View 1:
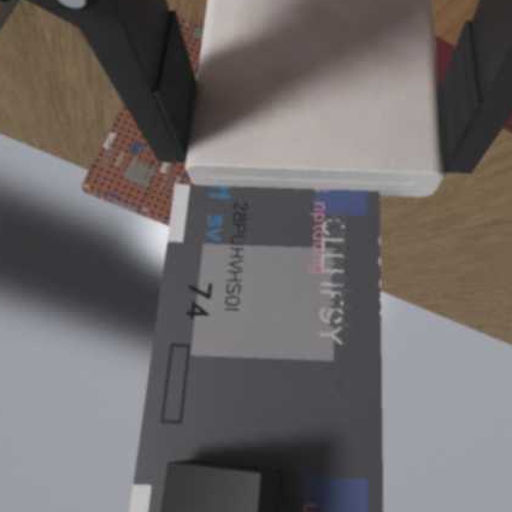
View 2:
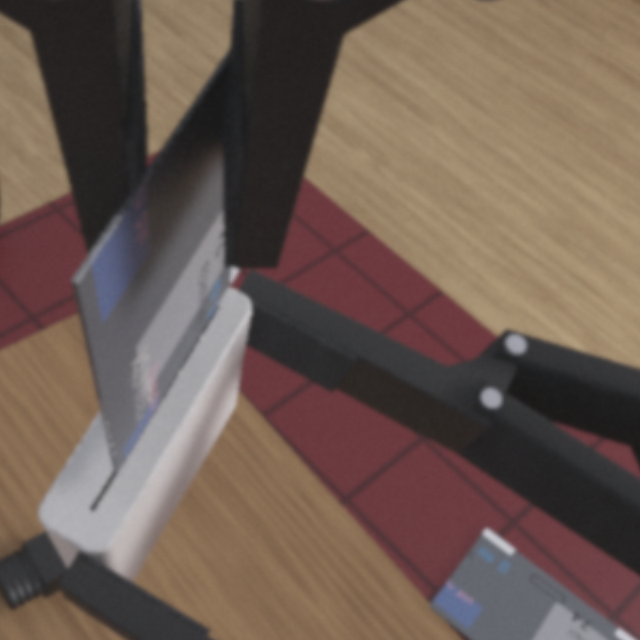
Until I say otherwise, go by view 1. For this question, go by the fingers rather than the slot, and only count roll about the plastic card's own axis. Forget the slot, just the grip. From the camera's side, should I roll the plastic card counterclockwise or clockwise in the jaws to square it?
counterclockwise
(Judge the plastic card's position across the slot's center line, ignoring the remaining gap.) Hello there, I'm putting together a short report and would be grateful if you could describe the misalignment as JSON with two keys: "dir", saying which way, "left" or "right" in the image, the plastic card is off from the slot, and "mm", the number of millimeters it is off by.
{"dir": "left", "mm": 8.7}
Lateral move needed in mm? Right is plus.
8.7 mm
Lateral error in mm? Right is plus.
-8.7 mm
